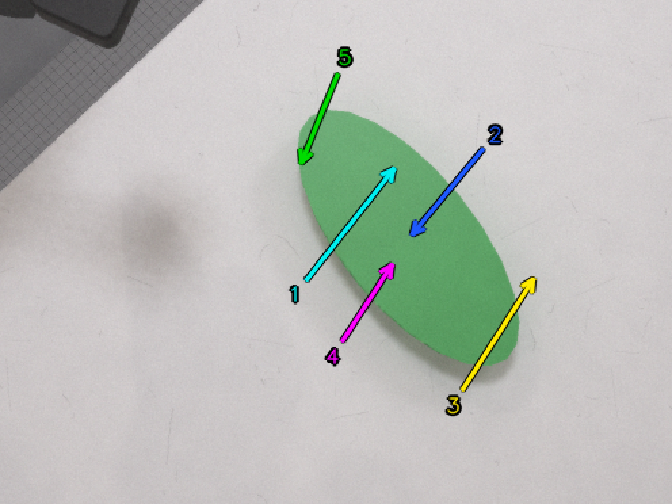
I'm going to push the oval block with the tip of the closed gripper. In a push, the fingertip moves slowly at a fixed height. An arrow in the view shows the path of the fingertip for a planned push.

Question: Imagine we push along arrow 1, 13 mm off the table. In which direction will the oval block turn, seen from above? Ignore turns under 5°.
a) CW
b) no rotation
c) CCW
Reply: a
